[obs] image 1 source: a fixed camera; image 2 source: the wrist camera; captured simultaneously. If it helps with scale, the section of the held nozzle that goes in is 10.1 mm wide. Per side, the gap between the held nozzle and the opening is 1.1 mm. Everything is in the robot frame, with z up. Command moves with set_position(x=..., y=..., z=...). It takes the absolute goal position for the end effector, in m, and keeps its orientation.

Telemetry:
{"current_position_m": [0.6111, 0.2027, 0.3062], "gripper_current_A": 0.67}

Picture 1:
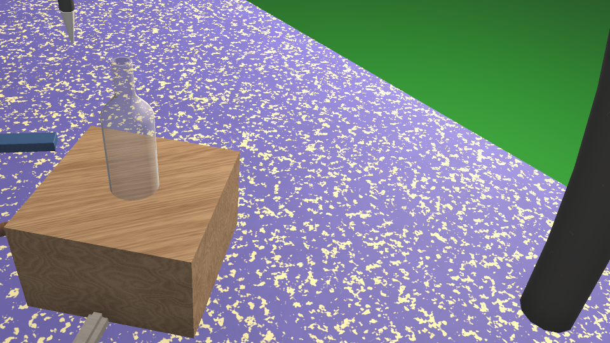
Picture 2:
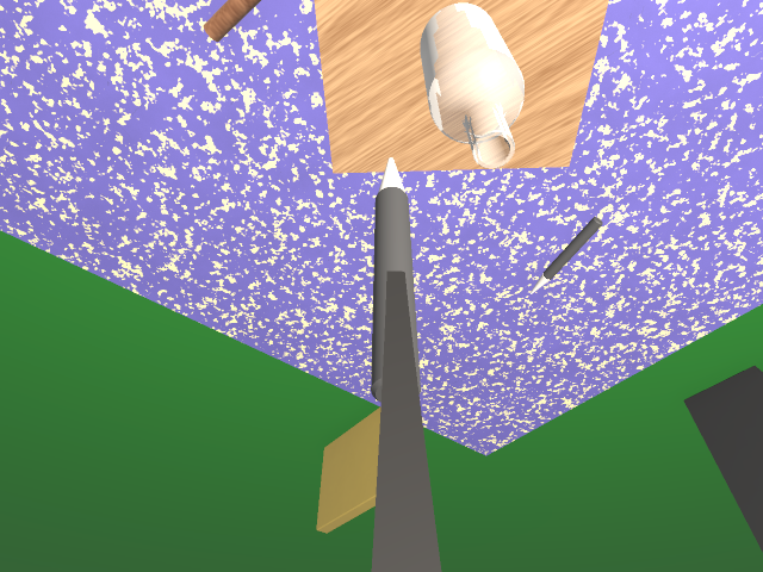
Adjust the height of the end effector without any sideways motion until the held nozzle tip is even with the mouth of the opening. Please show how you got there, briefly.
Now at [0.6111, 0.2027, 0.3062]
Move by [0.0000, 0.0000, -0.0077]
x: 0.6111 + 0.0000 = 0.6111
y: 0.2027 + 0.0000 = 0.2027
z: 0.3062 - 0.0077 = 0.2985
Final answer: set_position(x=0.6111, y=0.2027, z=0.2985)
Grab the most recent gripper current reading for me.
0.67 A
